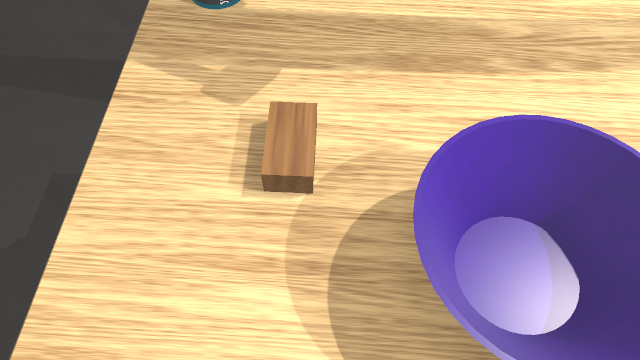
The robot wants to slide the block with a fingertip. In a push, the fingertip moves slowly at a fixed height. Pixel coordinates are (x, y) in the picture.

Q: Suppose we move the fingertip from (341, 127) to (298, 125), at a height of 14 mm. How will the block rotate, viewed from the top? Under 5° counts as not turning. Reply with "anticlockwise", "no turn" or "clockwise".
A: anticlockwise
